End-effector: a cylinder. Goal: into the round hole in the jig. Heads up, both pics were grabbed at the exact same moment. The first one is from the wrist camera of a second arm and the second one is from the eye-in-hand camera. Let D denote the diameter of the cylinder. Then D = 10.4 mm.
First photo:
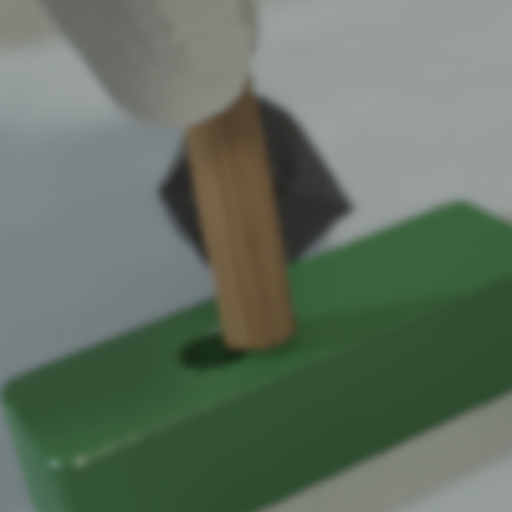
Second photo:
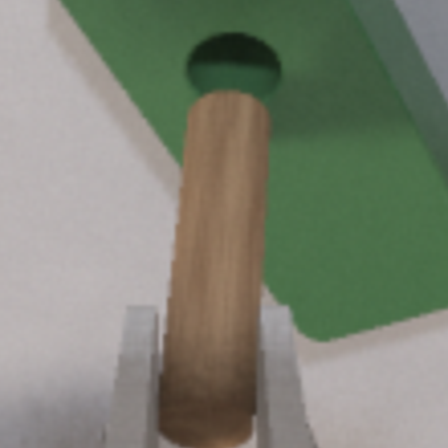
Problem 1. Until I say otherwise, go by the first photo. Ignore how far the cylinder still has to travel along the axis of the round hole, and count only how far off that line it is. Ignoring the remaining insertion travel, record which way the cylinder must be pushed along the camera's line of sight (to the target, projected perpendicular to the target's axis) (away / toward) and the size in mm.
Away, 2 mm
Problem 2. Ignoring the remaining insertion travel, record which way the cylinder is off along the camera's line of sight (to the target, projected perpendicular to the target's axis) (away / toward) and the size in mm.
Toward, 2 mm
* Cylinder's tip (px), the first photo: [260, 330]
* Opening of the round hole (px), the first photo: [218, 347]
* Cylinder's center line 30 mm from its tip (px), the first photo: [224, 139]
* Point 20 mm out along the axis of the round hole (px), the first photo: [188, 223]
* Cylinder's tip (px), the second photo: [229, 121]
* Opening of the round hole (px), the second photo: [234, 72]
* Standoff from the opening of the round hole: 2 mm
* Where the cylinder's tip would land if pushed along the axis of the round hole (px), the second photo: [229, 112]
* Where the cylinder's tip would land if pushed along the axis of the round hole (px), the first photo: [263, 341]
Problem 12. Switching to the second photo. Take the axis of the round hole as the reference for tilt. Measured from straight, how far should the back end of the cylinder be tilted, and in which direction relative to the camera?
2°, toward the camera
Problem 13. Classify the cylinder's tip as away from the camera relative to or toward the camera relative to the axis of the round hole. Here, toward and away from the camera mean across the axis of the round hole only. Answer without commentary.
Away
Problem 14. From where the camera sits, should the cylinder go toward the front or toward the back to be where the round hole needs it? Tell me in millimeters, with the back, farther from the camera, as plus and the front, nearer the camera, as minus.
-7 mm
